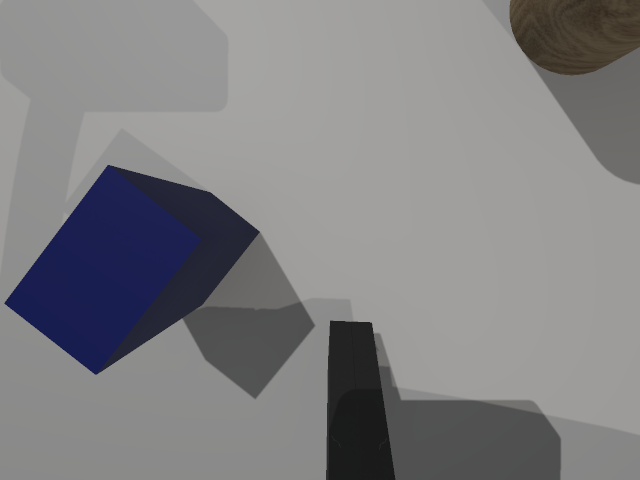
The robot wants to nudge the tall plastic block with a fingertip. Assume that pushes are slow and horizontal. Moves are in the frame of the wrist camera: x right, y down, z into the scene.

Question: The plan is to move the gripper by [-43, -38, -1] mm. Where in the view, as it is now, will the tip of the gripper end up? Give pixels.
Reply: [230, 239]

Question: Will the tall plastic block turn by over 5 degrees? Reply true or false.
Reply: true

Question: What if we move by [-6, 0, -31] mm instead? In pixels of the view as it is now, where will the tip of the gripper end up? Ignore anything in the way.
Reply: [337, 376]

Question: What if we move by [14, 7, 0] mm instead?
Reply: [386, 361]

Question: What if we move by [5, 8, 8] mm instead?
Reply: [358, 355]

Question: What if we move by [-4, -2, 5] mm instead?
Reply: [336, 333]
